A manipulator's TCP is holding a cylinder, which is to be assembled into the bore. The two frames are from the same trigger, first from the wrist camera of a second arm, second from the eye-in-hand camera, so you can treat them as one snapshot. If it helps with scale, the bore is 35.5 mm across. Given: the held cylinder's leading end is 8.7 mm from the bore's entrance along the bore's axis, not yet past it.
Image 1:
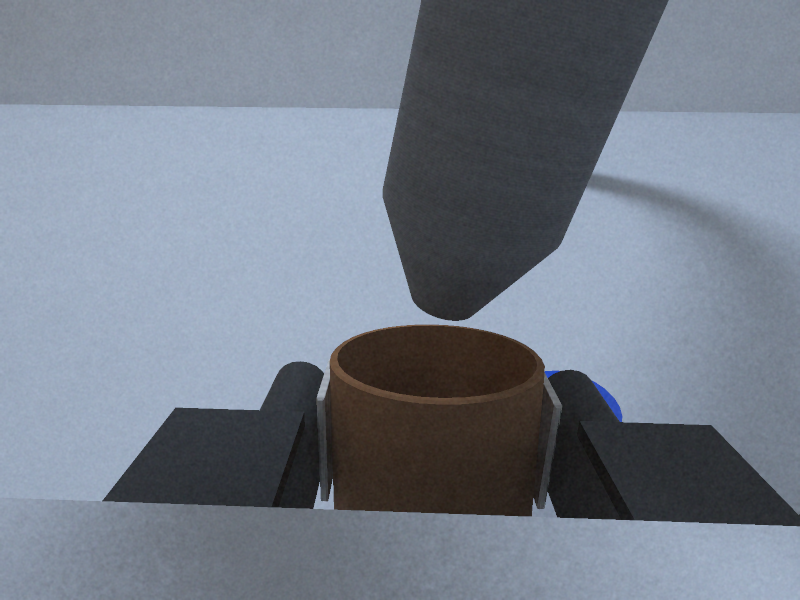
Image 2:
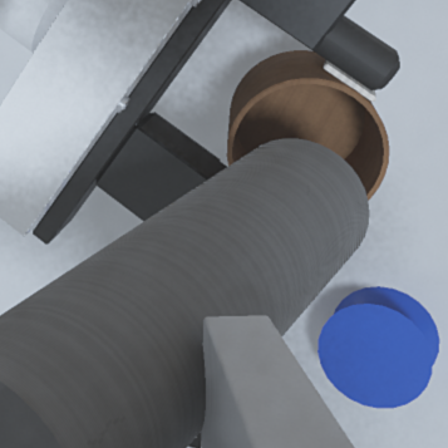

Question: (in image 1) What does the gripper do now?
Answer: Swing the cylinder's back end 13° to the left and 18° further from the camera, pivoting on its tip. Shift the cylinder 5.5 mm nearer to the camera. Then slide it straight in.
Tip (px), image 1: x=443, y=300
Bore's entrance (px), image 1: x=435, y=354
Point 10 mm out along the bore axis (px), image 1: x=437, y=301
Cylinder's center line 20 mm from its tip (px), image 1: x=474, y=201
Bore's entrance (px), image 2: x=306, y=153
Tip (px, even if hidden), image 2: x=323, y=182
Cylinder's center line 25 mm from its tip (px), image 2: x=286, y=214
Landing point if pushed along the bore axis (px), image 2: x=320, y=170
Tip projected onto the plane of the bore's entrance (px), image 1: x=441, y=345
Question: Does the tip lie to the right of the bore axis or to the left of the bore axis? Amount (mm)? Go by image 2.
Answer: 2.3 mm right
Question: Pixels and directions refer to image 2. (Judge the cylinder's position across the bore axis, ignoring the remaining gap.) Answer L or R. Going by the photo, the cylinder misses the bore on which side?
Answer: R
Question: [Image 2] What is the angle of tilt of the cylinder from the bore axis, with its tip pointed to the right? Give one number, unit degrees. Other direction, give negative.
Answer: 21
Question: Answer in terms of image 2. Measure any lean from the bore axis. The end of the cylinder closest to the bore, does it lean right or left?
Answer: It leans right.
